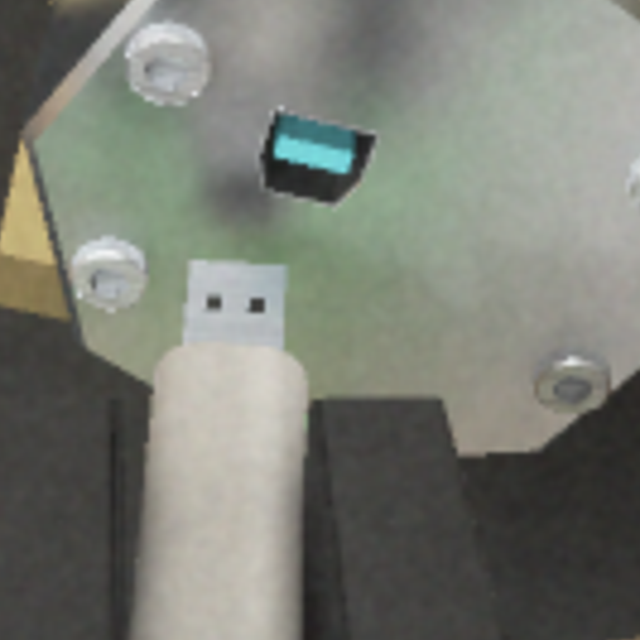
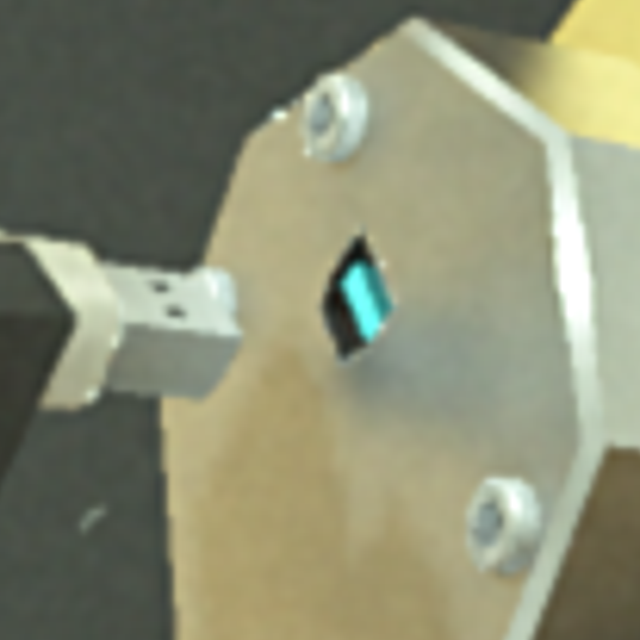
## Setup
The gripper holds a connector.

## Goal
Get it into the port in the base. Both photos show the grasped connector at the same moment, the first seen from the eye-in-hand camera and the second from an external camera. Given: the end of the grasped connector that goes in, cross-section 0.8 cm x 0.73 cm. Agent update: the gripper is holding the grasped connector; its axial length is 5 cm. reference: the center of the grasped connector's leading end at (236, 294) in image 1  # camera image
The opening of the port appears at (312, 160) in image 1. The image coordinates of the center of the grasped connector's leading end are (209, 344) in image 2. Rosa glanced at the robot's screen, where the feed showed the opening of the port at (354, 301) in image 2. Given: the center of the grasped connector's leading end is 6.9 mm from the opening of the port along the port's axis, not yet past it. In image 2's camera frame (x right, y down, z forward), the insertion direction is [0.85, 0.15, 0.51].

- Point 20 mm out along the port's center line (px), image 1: (303, 315)
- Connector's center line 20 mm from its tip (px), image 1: (225, 460)
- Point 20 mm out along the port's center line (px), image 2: (137, 268)
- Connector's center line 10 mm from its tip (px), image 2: (103, 330)
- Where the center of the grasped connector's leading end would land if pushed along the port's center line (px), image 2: (281, 354)
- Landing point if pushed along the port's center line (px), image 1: (241, 243)
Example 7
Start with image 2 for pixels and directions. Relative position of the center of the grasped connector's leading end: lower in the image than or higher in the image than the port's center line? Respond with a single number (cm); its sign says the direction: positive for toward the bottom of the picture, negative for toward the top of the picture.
0.51
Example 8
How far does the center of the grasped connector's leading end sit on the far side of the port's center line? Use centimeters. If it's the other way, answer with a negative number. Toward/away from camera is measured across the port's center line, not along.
0.98
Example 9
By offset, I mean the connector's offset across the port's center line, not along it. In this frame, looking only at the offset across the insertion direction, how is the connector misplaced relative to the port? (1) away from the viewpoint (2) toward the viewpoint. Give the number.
1
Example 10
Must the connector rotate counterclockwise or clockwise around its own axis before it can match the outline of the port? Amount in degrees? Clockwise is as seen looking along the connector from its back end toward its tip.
Clockwise, 11.5°
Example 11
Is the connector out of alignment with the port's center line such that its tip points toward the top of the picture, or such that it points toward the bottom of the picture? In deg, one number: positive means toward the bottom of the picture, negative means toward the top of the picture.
-0.6
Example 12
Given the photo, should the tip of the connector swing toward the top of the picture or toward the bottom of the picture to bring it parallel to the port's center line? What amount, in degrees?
Down, 0.6°
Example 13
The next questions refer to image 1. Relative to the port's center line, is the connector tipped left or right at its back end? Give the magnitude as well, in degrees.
Right, 1.3°
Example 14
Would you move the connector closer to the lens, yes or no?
Yes
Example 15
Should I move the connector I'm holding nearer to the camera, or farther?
I should move it nearer.
